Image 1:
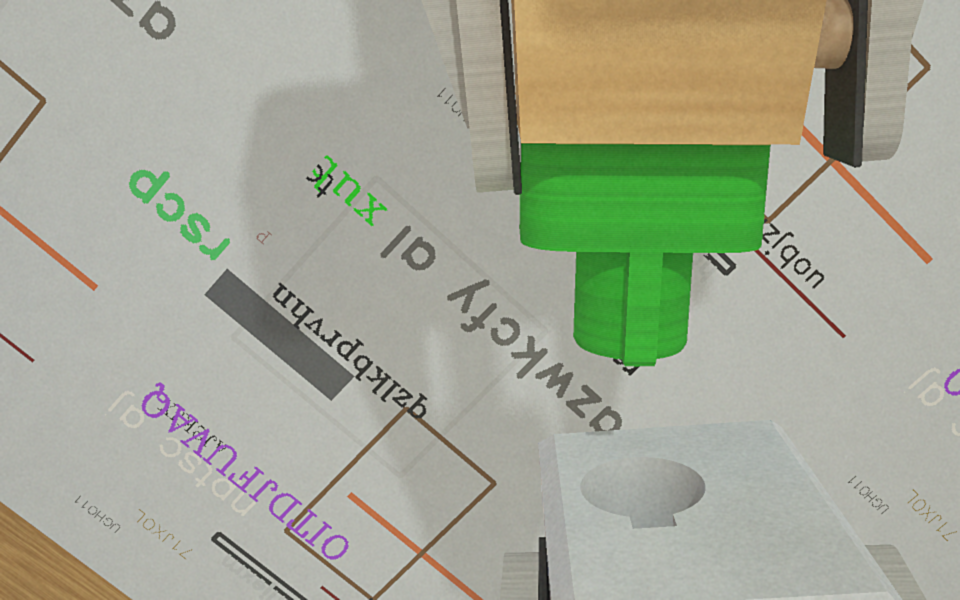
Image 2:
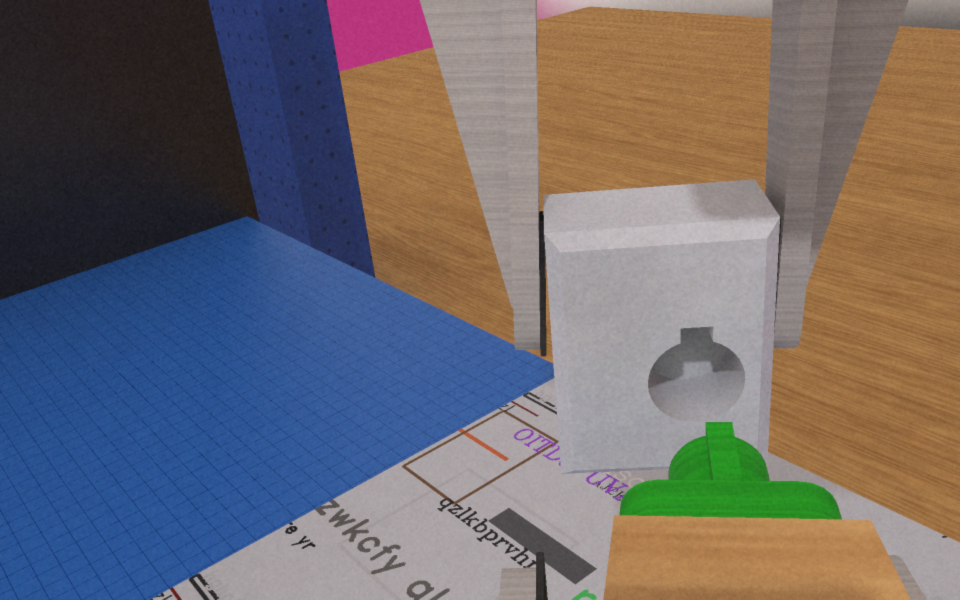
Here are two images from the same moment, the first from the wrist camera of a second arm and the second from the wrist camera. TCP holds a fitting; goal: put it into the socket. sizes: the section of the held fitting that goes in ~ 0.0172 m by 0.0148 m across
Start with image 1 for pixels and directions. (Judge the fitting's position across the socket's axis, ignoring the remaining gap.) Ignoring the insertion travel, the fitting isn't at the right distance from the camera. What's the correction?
Bring it closer to the camera.

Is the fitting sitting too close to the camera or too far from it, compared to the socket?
Too far

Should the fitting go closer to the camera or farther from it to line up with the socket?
Closer

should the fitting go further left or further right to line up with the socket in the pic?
further right

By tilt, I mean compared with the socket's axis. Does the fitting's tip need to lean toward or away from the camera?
It needs to lean away from the camera.

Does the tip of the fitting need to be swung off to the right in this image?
Yes.

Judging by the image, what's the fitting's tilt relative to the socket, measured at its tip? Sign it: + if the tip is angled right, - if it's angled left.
-5°
